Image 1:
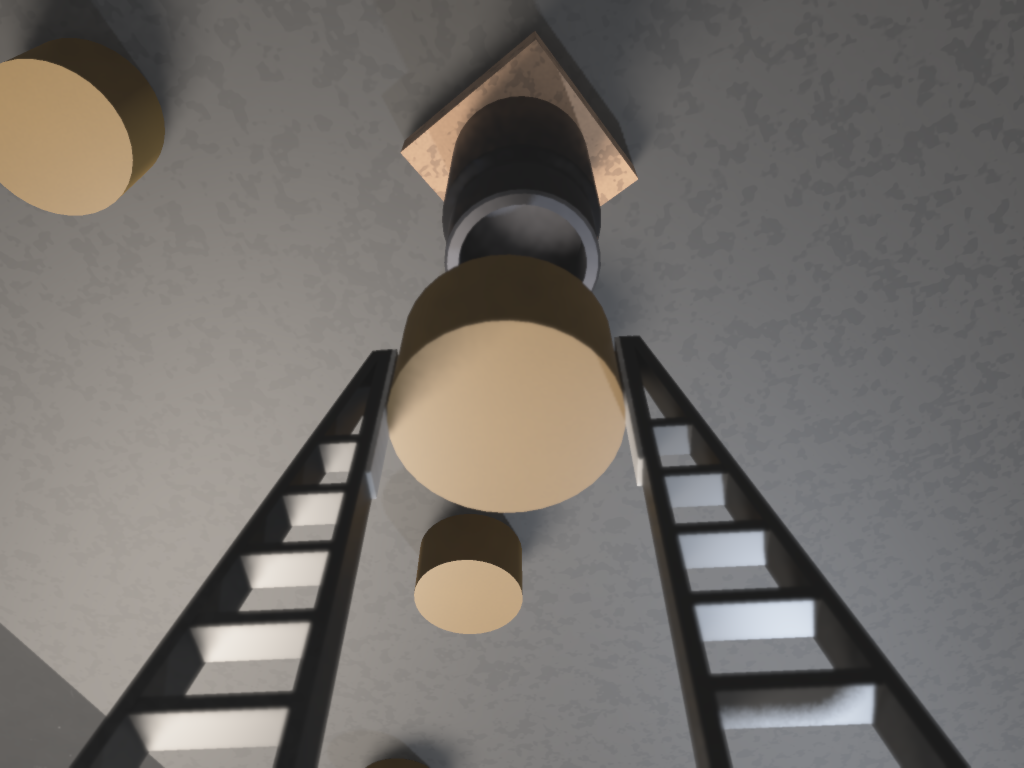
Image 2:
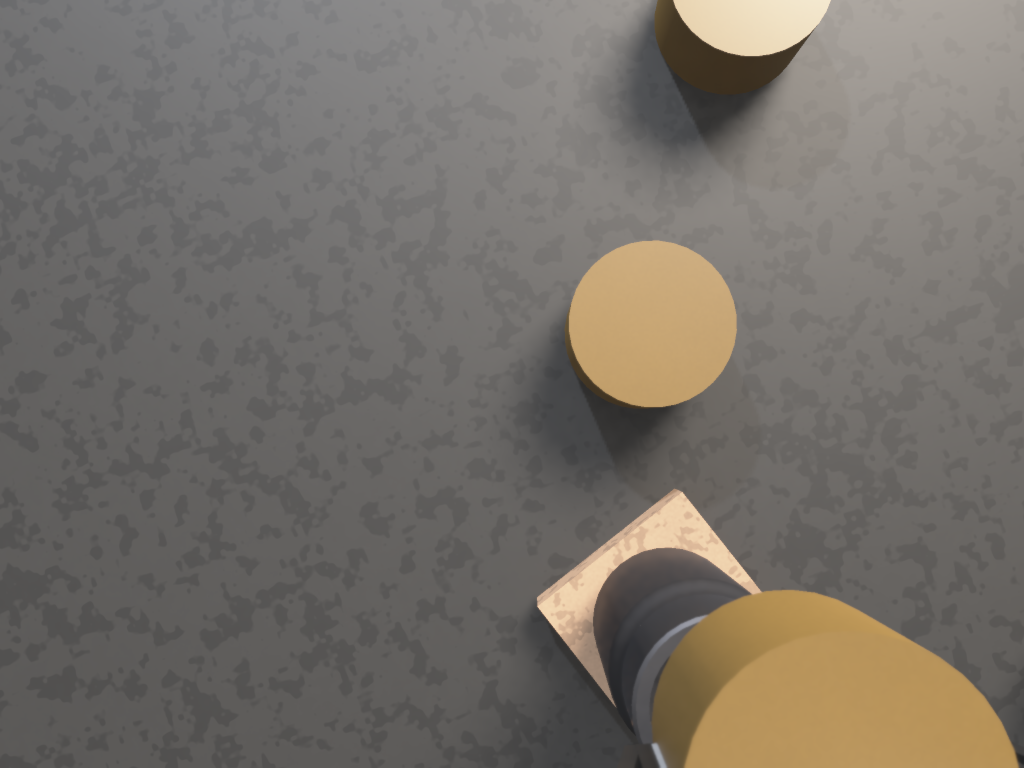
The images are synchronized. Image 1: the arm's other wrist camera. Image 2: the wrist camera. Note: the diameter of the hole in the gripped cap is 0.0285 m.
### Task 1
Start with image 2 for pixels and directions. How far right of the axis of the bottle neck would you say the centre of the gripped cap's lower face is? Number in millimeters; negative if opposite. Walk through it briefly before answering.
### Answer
Leading end at (787, 726), bottle neck at (727, 709)
Gap along the axis ≈ 20.1 mm
Pushed straight on, it lands at (744, 675)
Its miss has a component of 18.1 px right
Scale that way ≈ 6.84 px/mm
Offset = 18.1 / 6.84 = 2.6 mm
=> 2.6
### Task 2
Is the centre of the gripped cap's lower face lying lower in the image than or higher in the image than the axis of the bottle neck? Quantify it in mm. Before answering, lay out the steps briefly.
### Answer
Leading end at (787, 726), bottle neck at (727, 709)
Gap along the axis ≈ 20.1 mm
Pushed straight on, it lands at (744, 675)
Its miss has a component of 34.1 px up in the image
Scale that way ≈ 6.91 px/mm
Offset = 34.1 / 6.91 = 4.9 mm
=> 4.9 mm higher
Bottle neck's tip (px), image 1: (522, 265)
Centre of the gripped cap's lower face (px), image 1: (507, 349)
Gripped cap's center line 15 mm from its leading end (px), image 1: (506, 403)
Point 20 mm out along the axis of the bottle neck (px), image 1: (523, 321)
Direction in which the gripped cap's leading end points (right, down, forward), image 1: [0.00, -0.56, 0.83]
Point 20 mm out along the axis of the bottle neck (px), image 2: (766, 767)
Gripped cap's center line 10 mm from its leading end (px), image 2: (816, 760)
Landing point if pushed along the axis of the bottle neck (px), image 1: (507, 290)
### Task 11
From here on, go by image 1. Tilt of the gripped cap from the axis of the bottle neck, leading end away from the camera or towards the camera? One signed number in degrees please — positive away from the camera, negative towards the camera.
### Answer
0
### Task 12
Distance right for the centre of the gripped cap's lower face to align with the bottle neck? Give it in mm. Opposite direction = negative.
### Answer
2.6
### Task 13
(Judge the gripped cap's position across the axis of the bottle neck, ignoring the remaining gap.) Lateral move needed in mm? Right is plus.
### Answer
2.6 mm
